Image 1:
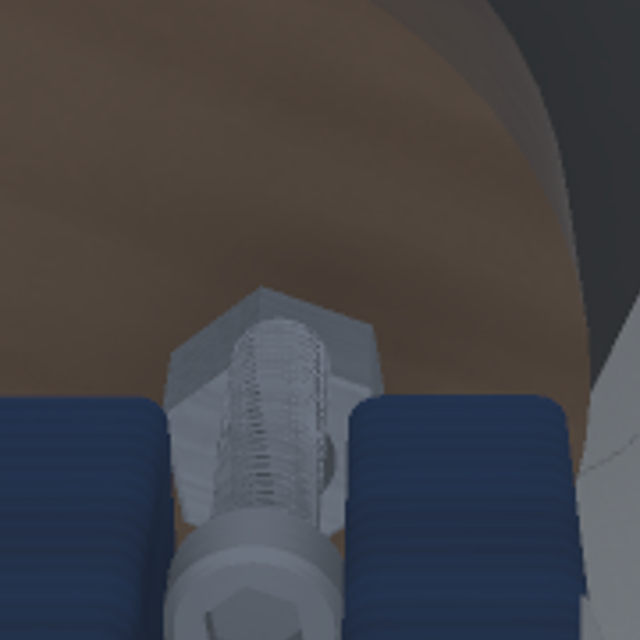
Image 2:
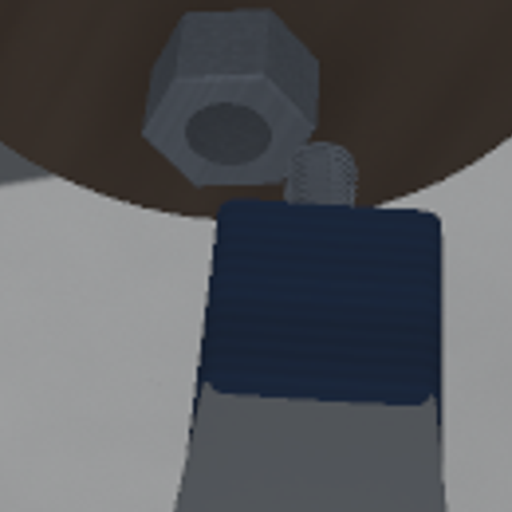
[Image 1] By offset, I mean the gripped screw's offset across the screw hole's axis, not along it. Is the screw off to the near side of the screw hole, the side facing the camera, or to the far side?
near
